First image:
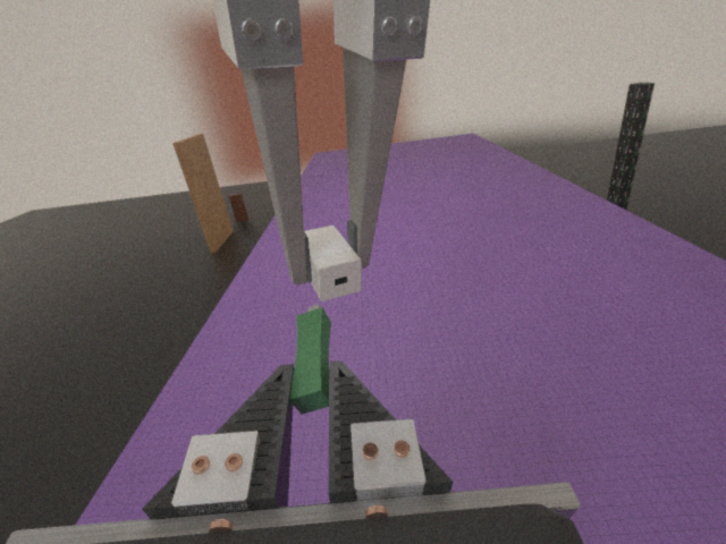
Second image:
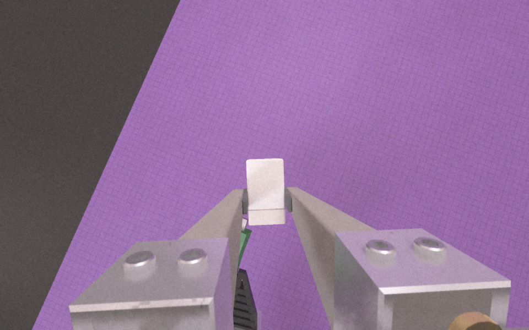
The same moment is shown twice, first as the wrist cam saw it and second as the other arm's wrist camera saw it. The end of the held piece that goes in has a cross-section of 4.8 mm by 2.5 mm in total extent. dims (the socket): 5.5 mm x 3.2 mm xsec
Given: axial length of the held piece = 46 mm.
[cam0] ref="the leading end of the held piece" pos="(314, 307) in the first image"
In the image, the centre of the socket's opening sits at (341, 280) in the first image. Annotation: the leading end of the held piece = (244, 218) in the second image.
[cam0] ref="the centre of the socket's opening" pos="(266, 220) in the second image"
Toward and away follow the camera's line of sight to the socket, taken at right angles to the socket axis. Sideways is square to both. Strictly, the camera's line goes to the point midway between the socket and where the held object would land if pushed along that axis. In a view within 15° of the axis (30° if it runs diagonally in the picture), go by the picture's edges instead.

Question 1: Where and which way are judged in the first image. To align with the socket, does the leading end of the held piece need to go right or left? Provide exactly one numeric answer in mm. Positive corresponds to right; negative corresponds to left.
15.1
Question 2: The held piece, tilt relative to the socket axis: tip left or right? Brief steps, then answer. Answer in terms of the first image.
Tip at (314, 307)
30 mm back along its center line: (312, 364)
If it were straight, that would be at (339, 356)
The difference has a component of 27.4 px left
At about 2.84 px/mm, that's 27.4 / 2.84 = 9.6 mm
Its tail end leans asin(9.6 / 30) = 19° that way, so its tip points right
=> Right
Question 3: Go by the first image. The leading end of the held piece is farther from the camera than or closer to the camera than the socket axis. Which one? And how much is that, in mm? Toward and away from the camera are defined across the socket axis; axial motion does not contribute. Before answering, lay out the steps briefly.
The first image: tip at (314, 307), socket at (341, 280)
The second image: tip at (244, 218), socket at (266, 220)
Let g be the gap along the axis, d the offset away from the first image's camera, and s the offset to the right in the first image
s ≈ -15.1 mm
In the first image it looks 3.2 mm out along the axis: 0.64 g + 0.76 d + 0.06 s = 3.2
In the second image it looks -1.6 mm out along the axis: 0.96 g - 0.27 d + 0.09 s = -1.6
Solving: g = 1.0 mm, d = 4.5 mm
=> 4.5 mm farther
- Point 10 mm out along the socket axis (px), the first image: (350, 294)
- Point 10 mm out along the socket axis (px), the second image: (267, 237)
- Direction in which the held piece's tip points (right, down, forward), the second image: [0.29, -0.95, -0.08]
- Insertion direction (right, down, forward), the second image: [-0.04, -1.00, -0.05]
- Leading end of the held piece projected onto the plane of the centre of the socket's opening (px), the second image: (244, 216)
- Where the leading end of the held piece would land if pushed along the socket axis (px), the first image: (314, 306)
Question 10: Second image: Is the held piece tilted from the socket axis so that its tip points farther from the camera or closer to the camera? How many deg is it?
Hard to tell from this view: somewhere between 16 deg closer and 12 deg farther. A closer look or another angle would help.
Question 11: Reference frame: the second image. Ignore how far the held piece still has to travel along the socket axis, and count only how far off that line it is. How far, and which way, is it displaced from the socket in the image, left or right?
12.6 mm left
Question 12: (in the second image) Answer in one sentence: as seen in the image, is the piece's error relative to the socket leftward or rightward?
Its error is leftward.
